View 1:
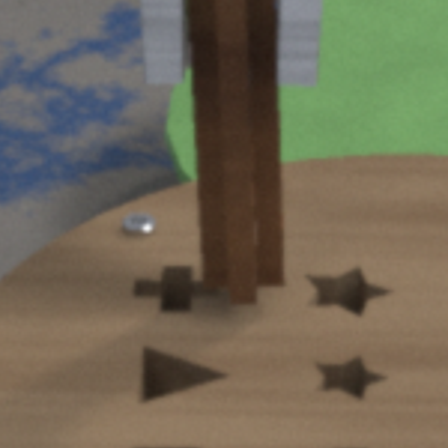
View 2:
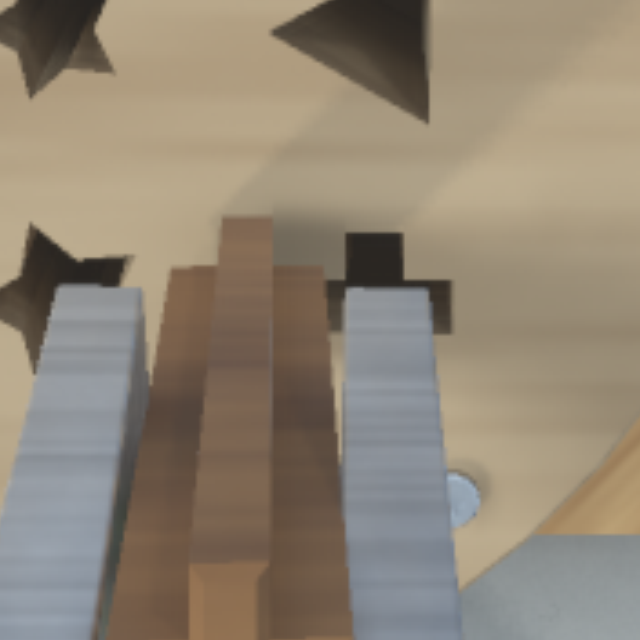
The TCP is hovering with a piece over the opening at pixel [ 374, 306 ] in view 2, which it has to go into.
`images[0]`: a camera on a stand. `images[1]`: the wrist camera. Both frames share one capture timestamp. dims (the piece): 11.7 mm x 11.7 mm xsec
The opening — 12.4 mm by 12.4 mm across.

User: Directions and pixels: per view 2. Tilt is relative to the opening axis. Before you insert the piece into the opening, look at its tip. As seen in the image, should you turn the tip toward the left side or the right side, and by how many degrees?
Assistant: The right side, 1.8 degrees

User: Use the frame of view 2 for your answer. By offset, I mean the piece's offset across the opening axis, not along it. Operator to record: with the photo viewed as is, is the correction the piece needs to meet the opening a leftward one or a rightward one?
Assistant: Rightward

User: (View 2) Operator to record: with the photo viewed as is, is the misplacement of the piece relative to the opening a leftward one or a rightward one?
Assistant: Leftward

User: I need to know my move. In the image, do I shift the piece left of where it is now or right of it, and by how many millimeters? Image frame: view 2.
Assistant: Right of it, 9.9 mm

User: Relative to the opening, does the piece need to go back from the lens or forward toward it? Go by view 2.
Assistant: Back from the lens, 1.8 mm.

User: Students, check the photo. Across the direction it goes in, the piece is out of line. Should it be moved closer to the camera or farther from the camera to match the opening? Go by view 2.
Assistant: Farther

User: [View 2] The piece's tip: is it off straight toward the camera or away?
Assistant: Away, by 6.4°.
